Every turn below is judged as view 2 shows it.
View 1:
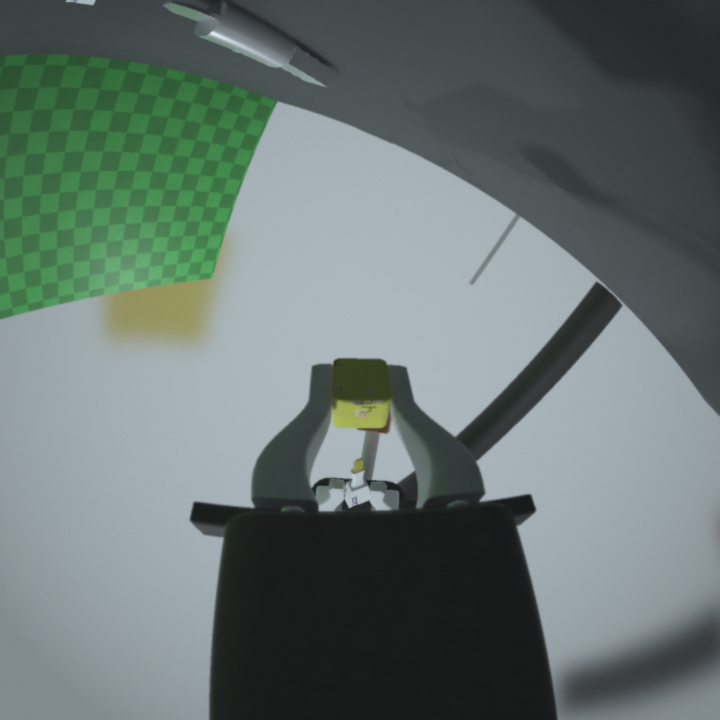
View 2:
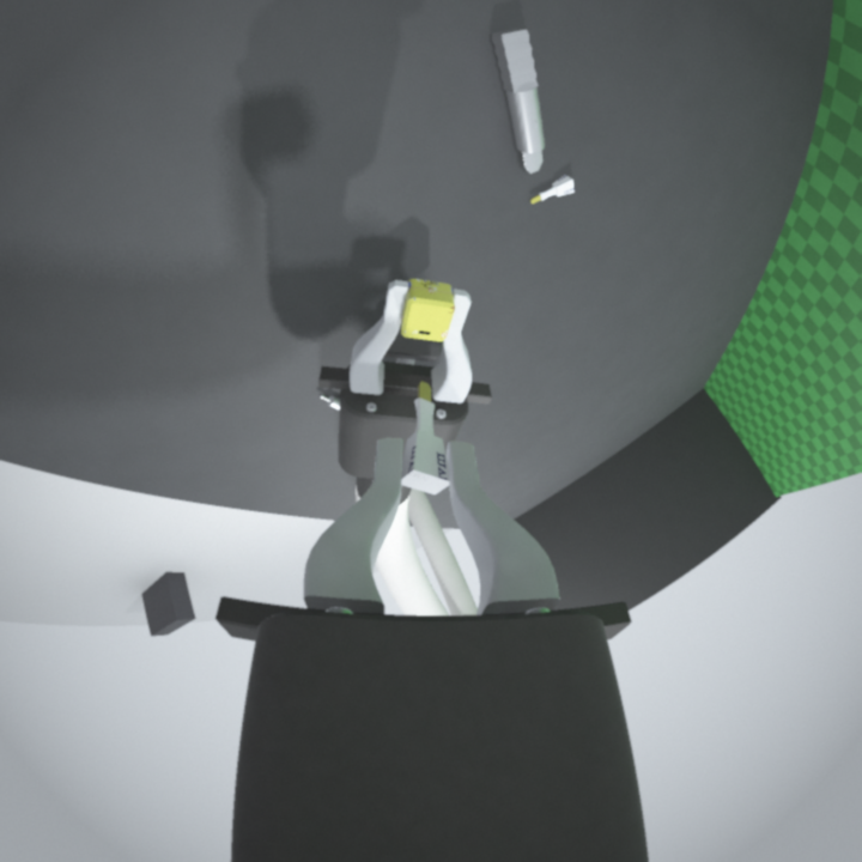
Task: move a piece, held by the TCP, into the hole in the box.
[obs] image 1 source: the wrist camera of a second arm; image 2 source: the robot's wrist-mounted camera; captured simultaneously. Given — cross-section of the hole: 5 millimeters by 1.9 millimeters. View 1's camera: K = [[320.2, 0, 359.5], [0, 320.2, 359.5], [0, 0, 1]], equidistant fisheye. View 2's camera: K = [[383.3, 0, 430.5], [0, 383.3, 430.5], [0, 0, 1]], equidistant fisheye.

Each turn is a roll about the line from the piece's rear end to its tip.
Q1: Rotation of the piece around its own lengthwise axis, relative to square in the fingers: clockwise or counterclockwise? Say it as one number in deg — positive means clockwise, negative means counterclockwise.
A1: +27.2
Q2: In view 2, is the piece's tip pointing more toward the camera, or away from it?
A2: Away
